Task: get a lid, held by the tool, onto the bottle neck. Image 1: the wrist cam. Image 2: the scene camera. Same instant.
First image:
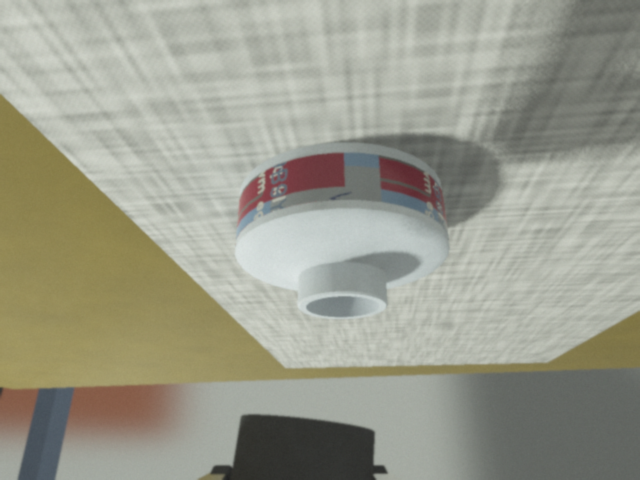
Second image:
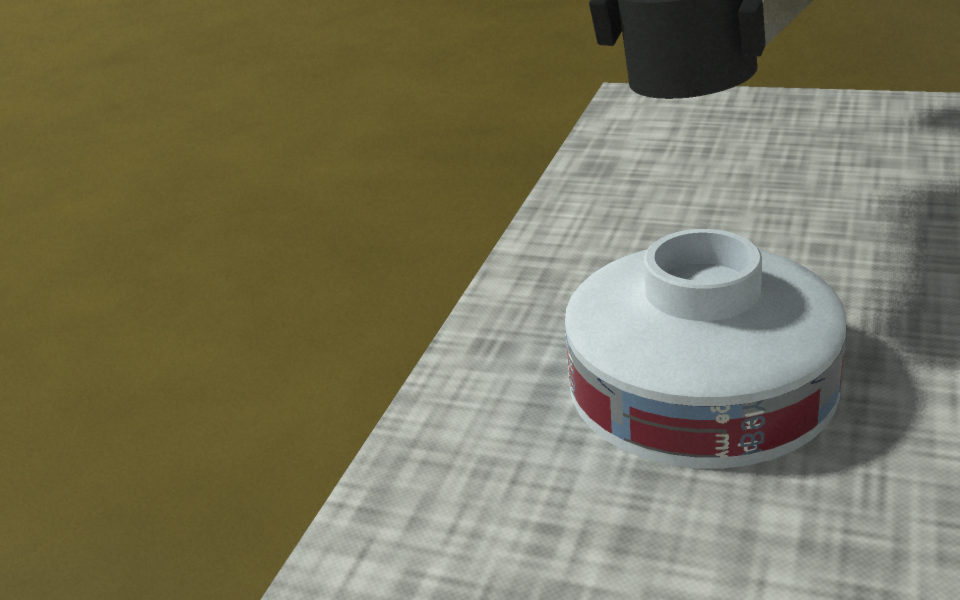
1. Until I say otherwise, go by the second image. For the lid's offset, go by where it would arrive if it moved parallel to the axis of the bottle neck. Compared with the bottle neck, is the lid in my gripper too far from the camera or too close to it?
It's too far from the camera.
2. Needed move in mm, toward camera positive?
31.6 mm
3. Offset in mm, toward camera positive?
-31.6 mm
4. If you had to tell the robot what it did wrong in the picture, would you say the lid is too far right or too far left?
I'd say it's too far left.
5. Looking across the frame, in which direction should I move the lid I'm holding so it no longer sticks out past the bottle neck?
To the right.
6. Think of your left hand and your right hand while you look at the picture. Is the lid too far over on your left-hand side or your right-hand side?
It's too far over on the left-hand side.
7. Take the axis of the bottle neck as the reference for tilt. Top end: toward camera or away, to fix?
toward
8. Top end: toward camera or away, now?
away
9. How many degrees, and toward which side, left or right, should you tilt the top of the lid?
6 degrees, right
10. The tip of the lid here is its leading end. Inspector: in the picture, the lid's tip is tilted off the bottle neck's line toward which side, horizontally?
Right
